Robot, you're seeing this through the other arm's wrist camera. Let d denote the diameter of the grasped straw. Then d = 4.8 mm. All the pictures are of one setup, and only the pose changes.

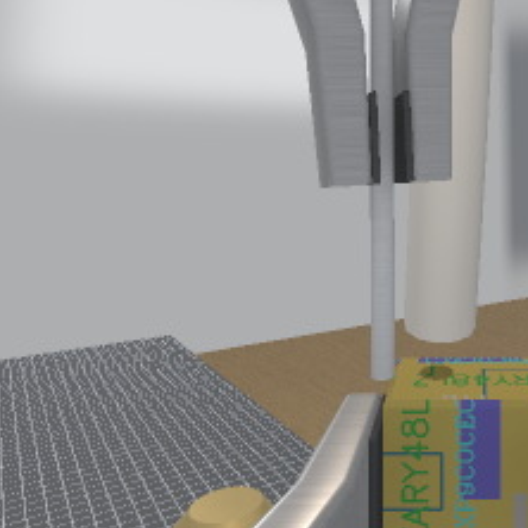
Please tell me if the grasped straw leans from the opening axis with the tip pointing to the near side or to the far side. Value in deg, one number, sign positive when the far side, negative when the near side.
-6
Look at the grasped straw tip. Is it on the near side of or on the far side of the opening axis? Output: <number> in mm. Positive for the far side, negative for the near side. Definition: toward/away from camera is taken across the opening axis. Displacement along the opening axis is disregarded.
-2
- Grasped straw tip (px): x=383, y=376

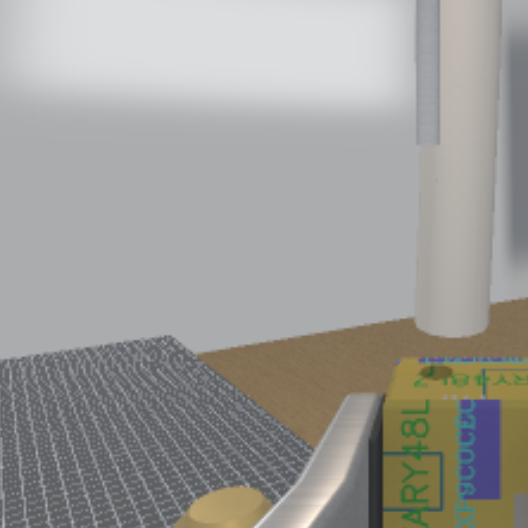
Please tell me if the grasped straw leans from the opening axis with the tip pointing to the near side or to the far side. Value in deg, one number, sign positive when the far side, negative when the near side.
0
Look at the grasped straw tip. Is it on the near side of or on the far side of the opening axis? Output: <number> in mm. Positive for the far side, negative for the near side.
-1
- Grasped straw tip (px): x=427, y=145

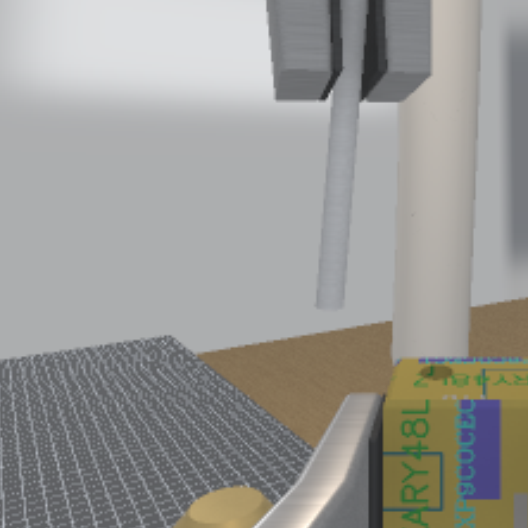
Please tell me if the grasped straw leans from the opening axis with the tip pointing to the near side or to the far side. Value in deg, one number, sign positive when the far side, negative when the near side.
-1
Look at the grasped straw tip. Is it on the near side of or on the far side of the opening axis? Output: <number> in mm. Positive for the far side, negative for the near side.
-15
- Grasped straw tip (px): x=329, y=306

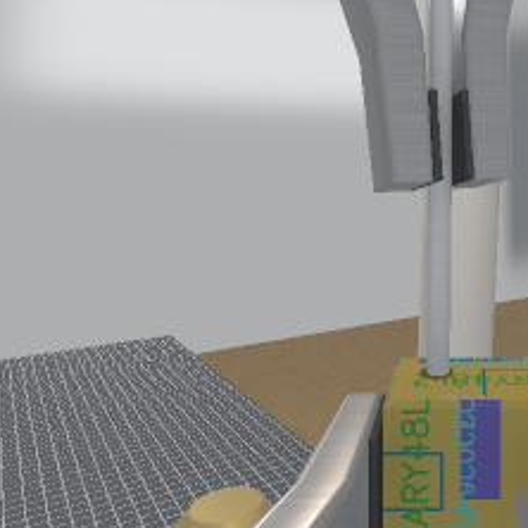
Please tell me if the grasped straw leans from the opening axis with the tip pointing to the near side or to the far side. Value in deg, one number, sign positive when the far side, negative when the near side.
0
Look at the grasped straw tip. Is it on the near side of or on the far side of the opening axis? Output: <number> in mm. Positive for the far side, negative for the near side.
0
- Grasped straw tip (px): x=438, y=371

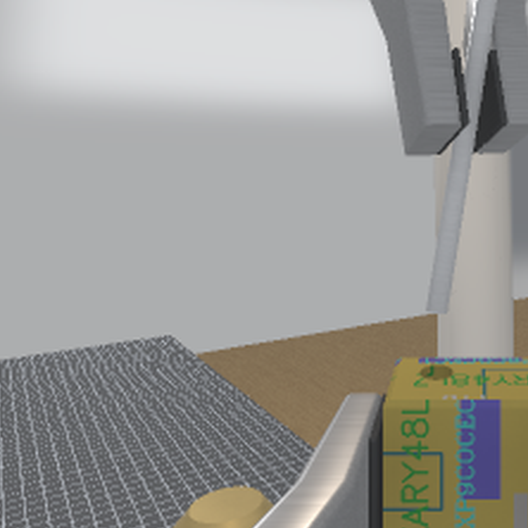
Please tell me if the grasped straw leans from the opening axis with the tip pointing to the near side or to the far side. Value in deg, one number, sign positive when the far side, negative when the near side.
-3
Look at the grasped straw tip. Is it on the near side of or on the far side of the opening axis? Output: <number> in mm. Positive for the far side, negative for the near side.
+10
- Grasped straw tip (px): x=436, y=310

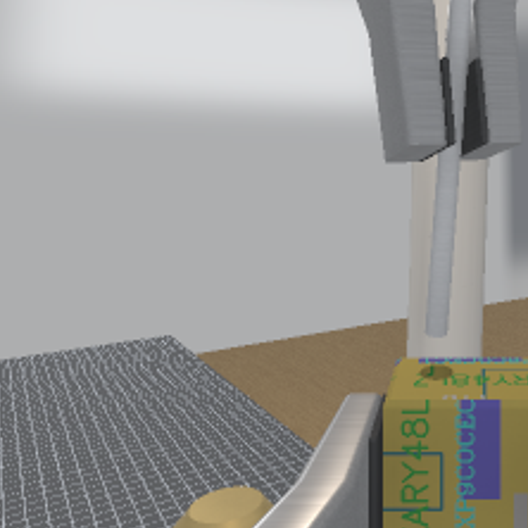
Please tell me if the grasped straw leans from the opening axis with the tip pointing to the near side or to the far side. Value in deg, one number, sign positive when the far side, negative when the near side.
0
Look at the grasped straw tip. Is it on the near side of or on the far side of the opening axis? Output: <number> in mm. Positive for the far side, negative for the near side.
+4
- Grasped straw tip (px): x=436, y=333

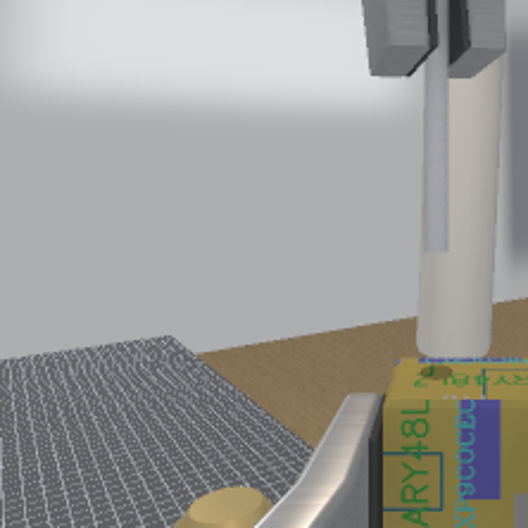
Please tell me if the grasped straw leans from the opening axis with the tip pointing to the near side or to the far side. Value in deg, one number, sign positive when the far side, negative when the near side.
0
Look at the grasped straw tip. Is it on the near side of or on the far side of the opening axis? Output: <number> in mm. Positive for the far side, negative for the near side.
0
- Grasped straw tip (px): x=436, y=251

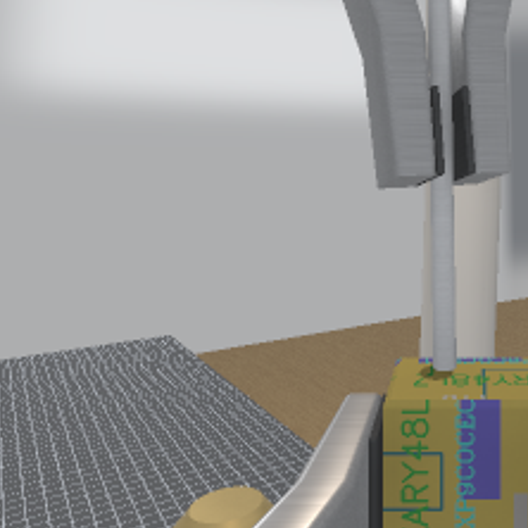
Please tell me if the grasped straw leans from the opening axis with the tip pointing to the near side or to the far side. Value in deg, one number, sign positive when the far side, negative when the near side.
-3
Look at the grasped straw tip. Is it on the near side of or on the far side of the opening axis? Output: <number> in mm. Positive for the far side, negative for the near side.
0
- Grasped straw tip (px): x=444, y=366
